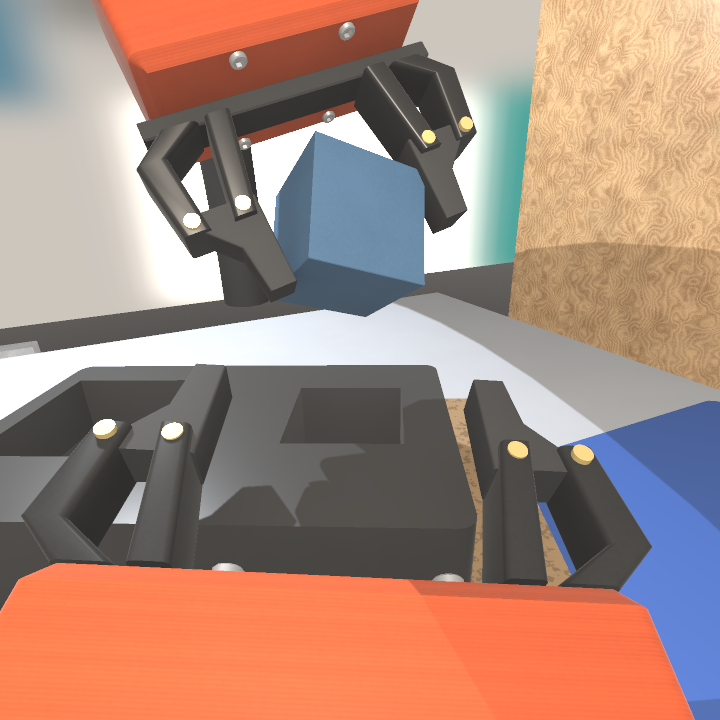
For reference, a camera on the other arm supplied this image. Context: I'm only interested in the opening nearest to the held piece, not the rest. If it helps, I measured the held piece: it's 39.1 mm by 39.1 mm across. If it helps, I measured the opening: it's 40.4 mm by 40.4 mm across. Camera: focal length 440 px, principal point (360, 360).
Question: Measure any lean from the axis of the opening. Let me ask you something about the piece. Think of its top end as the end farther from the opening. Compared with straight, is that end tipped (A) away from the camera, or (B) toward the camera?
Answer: A
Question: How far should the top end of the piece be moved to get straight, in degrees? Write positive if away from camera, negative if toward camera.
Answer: -34°
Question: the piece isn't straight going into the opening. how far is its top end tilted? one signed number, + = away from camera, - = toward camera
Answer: +34°
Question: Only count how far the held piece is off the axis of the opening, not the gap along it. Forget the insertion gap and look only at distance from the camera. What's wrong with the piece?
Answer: Too far from the camera.
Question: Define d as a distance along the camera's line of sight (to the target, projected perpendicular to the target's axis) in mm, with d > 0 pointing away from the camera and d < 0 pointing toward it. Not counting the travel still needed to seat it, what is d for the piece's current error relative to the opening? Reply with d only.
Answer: 4.6
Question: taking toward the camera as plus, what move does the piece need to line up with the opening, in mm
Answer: +4.6 mm
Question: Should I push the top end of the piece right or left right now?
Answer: Left
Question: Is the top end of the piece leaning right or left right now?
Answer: Right
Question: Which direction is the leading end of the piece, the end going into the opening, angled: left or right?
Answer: left
